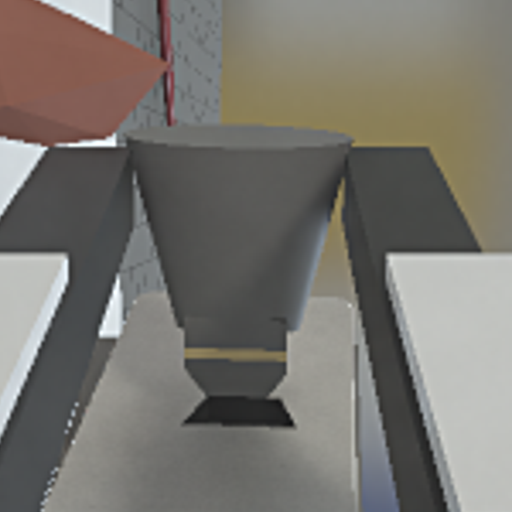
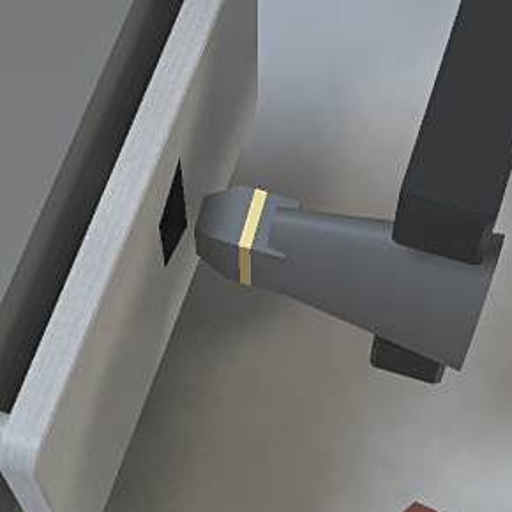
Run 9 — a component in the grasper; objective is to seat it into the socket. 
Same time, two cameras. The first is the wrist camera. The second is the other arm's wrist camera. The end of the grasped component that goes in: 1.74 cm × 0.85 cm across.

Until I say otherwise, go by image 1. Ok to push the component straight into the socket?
Yes. It's lined up and straight, so slide it straight in.
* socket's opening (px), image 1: (241, 411)
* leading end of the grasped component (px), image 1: (238, 388)
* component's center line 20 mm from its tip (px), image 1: (237, 283)
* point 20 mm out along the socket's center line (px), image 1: (241, 307)
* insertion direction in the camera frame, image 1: [0.00, 0.95, 0.32]
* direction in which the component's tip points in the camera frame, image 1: [-0.01, 0.95, 0.32]
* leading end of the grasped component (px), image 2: (200, 228)
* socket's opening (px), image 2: (173, 220)
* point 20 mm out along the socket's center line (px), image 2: (293, 254)
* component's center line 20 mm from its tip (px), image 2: (321, 262)
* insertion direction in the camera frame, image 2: [-0.95, -0.29, 0.09]
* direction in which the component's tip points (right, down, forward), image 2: [-0.95, -0.29, 0.09]
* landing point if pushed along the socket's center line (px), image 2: (173, 220)
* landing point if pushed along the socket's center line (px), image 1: (238, 411)

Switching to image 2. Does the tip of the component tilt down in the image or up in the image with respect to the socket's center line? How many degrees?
0 deg

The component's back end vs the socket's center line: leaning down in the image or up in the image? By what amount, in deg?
0 deg
